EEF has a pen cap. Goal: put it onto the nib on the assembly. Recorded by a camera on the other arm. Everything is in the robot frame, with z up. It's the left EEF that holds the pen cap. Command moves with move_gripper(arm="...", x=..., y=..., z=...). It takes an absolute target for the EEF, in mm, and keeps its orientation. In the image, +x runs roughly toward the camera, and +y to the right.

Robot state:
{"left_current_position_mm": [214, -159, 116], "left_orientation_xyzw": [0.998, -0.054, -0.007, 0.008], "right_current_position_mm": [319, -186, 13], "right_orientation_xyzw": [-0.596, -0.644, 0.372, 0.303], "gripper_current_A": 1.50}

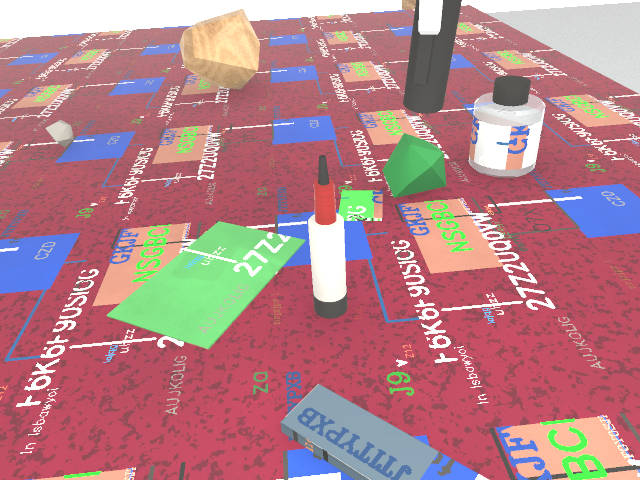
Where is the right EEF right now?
[319, -186, 13]
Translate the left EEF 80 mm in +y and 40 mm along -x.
move_gripper(arm="left", x=174, y=-79, z=116)
